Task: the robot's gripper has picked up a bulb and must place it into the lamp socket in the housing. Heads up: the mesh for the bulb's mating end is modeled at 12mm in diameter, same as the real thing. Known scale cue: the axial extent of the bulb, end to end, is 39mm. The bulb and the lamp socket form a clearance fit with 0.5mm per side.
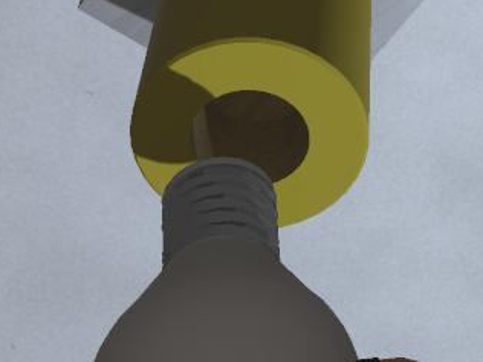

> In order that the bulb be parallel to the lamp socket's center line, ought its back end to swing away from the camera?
no

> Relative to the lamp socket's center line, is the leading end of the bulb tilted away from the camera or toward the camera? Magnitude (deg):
4 degrees toward

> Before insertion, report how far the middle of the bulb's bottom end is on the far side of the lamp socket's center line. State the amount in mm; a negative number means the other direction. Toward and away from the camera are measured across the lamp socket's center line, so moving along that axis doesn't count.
1.5

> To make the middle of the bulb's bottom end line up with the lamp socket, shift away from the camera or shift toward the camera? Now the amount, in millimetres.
1.5 mm toward

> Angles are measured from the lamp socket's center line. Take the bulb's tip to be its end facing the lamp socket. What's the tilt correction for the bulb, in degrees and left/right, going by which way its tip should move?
7° right

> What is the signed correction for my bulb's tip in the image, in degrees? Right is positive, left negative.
7°
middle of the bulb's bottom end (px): x=219, y=196
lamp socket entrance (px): x=249, y=139
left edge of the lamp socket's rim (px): x=190, y=132
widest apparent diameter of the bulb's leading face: 111 px
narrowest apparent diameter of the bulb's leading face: 81 px
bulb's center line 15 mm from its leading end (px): x=222, y=306
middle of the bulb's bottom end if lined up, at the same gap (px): x=243, y=187
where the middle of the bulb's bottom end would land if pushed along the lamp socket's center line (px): x=226, y=147
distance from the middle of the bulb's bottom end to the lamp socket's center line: 2.8 mm
